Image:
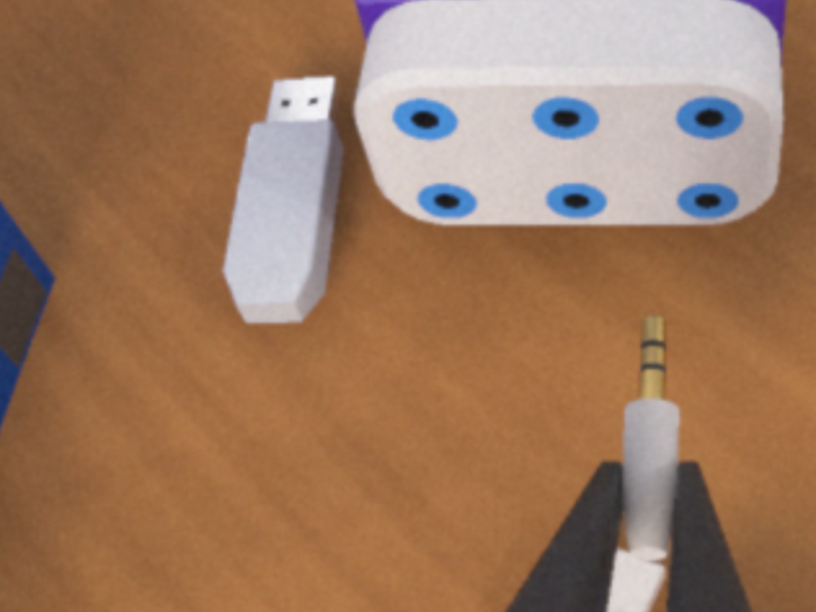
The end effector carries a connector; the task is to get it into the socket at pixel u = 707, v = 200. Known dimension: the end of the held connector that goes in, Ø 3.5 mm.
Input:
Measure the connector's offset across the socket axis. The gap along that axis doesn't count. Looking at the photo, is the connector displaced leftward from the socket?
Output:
Yes

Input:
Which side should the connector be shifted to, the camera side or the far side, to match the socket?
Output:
The far side, 6 mm.
